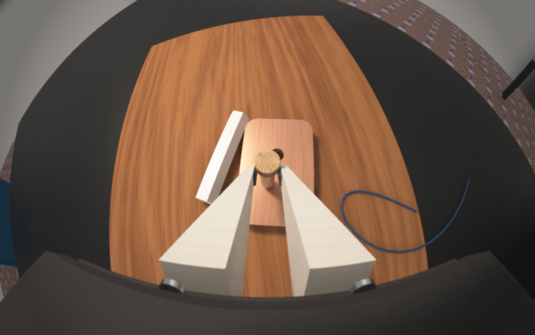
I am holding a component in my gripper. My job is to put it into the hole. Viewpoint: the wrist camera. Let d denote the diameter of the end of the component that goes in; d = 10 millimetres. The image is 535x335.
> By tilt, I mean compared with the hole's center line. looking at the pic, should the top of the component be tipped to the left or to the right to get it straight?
left

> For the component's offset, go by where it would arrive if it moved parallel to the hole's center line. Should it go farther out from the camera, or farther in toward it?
Farther out from the camera, 23.1 mm.

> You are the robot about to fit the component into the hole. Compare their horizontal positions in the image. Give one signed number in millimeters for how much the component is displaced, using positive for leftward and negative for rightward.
+9.5 mm

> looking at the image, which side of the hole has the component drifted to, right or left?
left
